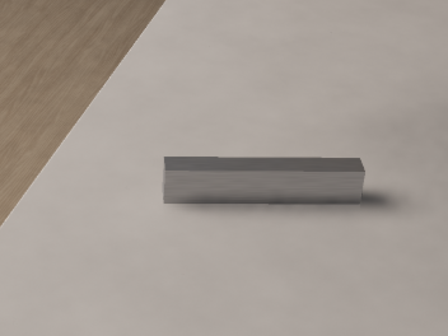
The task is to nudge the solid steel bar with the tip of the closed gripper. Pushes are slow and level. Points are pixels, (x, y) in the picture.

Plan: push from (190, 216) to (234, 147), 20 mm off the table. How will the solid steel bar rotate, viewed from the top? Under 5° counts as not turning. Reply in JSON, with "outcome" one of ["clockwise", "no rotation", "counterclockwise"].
{"outcome": "clockwise"}
